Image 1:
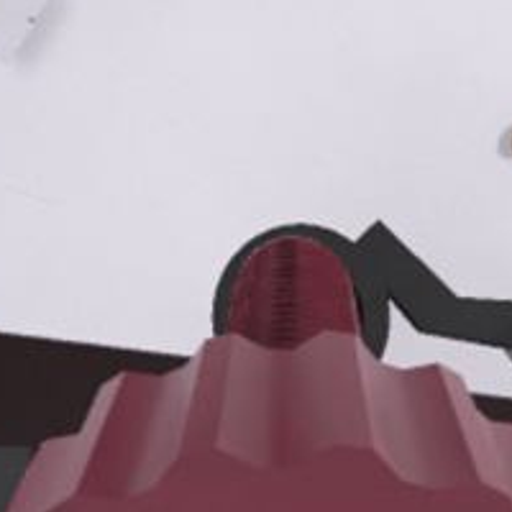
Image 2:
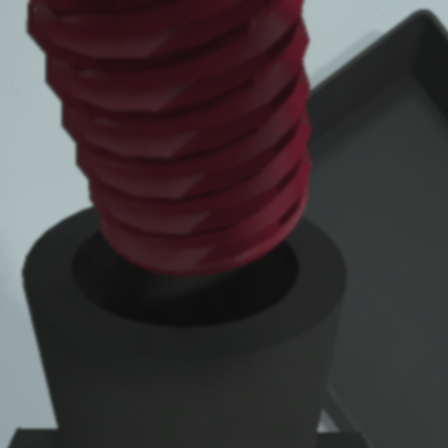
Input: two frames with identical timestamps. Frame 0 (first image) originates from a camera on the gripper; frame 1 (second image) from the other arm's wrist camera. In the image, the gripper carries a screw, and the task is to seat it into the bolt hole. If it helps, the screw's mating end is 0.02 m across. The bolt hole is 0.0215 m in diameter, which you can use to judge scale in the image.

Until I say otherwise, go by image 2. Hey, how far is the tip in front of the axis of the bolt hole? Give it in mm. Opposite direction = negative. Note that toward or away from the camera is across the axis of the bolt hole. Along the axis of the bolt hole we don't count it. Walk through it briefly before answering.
Tip at (204, 203), bolt hole at (185, 262)
Gap along the axis ≈ 3.9 mm
Pushed straight in, it lands at (204, 244)
Its miss has a component of 17.8 px away from the viewer
Scale that way ≈ 5.23 px/mm
Offset = 17.8 / 5.23 = 3.4 mm
=> -3.4
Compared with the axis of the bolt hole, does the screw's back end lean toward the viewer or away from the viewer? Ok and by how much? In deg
14 deg toward
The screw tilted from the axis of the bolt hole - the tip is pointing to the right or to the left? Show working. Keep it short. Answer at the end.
Tip at (204, 203)
10 mm back along its center line: (183, 90)
If it were straight, that would be at (204, 74)
The difference has a component of 21.6 px to the left
At about 12.53 px/mm, that's 21.6 / 12.53 = 1.7 mm
Its back end leans asin(1.7 / 10) = 10° that way, so its tip points to the right
=> right
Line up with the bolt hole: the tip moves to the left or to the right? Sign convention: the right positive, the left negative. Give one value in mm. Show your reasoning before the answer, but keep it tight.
Tip at (204, 203), bolt hole at (185, 262)
Gap along the axis ≈ 3.9 mm
Pushed straight in, it lands at (204, 244)
Its miss has a component of 18.5 px to the right
Scale that way ≈ 10.35 px/mm
Offset = 18.5 / 10.35 = 1.8 mm
=> -1.8
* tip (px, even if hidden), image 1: (294, 297)
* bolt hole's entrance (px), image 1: (301, 320)
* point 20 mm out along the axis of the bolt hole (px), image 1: (296, 323)
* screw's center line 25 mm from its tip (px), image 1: (294, 350)
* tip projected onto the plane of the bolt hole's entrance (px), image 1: (294, 297)
